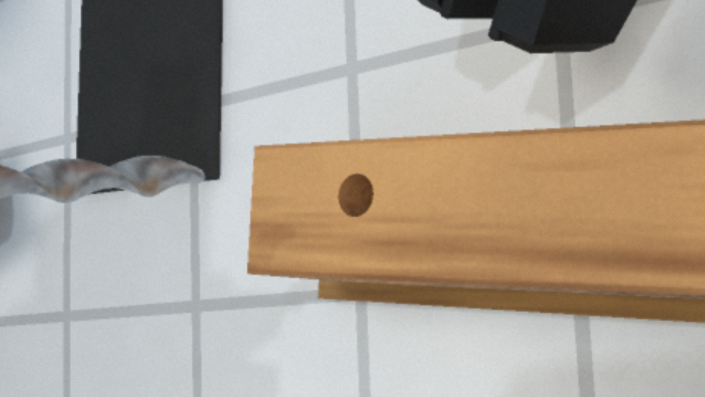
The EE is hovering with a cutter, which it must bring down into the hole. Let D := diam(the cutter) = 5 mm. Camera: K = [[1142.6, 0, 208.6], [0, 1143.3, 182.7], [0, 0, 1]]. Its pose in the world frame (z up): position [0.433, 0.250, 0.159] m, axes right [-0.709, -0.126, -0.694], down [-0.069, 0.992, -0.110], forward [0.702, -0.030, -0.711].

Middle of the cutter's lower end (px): (190, 174)
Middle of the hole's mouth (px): (355, 195)
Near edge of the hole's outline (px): (373, 198)
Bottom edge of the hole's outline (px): (352, 216)
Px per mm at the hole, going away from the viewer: 5.5
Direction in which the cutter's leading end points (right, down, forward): [0.69, -0.04, 0.72]
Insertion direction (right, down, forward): [0.69, 0.11, 0.71]
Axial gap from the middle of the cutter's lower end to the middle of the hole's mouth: 34 mm
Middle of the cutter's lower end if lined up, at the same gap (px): (191, 167)
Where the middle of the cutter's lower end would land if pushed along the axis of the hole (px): (355, 201)
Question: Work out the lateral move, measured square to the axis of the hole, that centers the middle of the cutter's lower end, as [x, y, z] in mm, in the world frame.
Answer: [0.1, -0.9, 0.0]
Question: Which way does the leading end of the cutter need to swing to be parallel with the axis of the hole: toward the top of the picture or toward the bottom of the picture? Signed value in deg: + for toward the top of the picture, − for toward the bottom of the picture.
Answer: -9
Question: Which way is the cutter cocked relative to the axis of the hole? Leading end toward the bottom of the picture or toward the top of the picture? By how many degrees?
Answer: 9° up
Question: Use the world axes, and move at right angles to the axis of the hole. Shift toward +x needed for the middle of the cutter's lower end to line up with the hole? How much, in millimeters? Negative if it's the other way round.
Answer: 0
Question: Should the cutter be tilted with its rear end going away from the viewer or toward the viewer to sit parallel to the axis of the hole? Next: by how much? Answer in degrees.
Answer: 1° away
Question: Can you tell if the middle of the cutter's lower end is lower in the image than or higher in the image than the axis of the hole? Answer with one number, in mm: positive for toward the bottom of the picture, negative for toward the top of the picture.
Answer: 1
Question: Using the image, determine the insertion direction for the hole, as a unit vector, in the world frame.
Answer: [0.00, 0.00, -1.00]
